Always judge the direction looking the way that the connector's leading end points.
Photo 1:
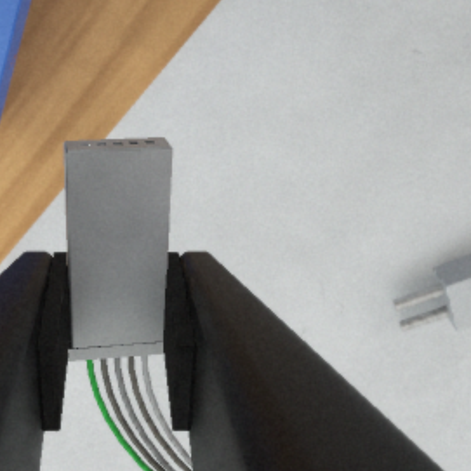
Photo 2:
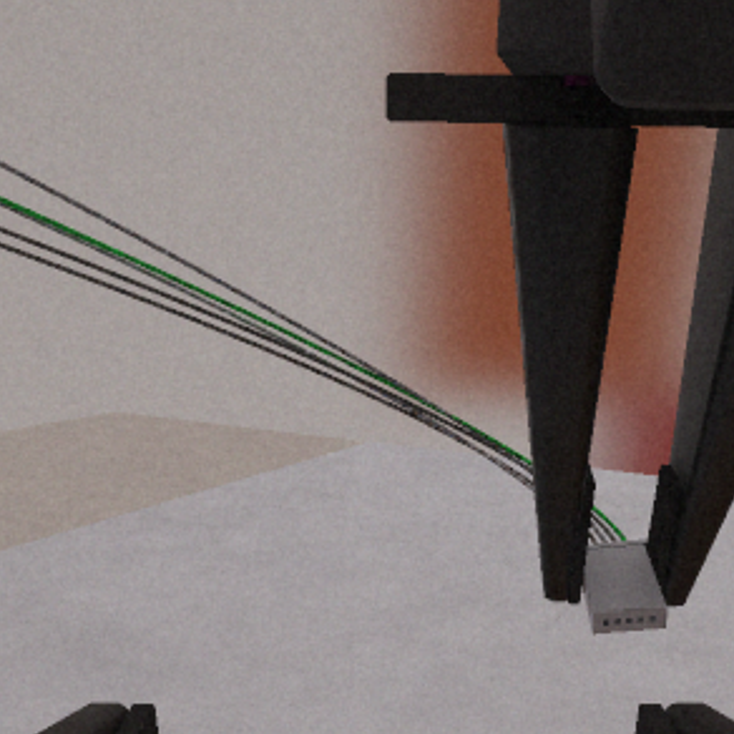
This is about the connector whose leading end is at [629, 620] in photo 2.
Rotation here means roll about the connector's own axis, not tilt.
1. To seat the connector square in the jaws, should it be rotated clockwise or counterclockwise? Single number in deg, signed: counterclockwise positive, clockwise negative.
8
